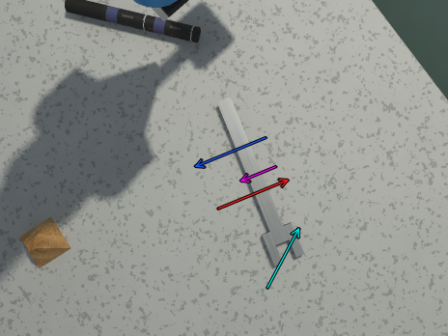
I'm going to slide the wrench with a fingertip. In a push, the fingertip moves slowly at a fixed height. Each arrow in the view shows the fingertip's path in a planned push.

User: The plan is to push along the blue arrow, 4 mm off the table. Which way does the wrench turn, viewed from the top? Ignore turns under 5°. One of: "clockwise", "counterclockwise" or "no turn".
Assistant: counterclockwise
